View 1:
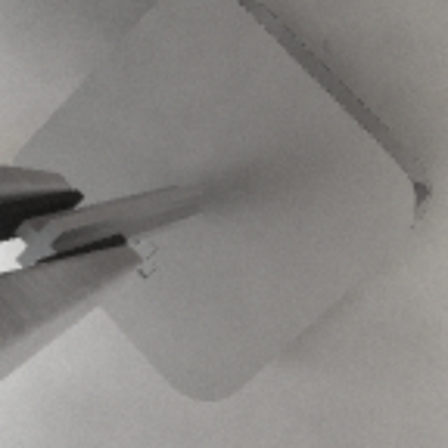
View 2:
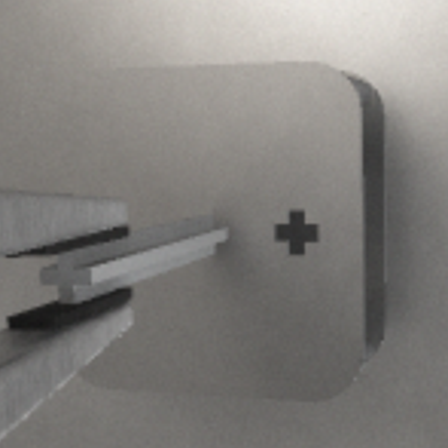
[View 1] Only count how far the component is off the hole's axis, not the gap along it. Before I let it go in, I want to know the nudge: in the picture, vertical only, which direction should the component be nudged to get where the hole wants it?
Down
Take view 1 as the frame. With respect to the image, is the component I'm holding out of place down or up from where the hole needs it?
up
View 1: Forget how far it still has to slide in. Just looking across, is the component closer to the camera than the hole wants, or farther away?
closer
